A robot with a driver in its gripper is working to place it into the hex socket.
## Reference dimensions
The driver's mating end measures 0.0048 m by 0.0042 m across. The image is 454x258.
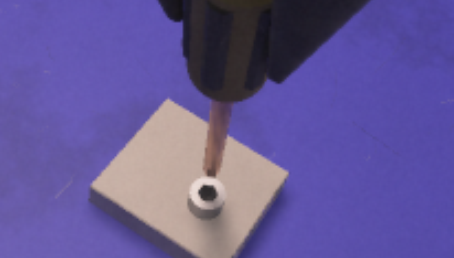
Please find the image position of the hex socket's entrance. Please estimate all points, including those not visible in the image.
(207, 193)

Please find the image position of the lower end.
(211, 170)

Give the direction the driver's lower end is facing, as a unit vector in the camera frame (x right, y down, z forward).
[-0.09, 0.43, 0.90]

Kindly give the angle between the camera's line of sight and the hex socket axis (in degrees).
30.5°

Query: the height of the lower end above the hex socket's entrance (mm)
8 mm

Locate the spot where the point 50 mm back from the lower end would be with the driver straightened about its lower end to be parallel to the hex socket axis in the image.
(241, 57)

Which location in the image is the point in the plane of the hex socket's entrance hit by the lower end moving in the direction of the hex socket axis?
(207, 184)

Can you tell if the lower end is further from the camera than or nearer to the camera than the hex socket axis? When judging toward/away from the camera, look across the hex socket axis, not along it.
further

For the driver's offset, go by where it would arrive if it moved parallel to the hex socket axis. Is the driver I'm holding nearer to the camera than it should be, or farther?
It's farther than it should be.

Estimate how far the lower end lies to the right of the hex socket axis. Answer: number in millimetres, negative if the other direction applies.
-1

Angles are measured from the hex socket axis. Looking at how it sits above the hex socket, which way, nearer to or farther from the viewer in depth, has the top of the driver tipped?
Toward the viewer

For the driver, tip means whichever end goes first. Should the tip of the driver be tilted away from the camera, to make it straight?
No

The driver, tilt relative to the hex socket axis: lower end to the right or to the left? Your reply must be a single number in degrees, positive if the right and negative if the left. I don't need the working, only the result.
1.5

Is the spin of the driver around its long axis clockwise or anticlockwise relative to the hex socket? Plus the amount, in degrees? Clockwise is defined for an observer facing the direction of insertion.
Hard to tell from this view: probably between 10.0° clockwise and 24.0° anticlockwise. I'd look again from closer, or from another side.

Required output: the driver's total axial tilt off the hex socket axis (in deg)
17.9°
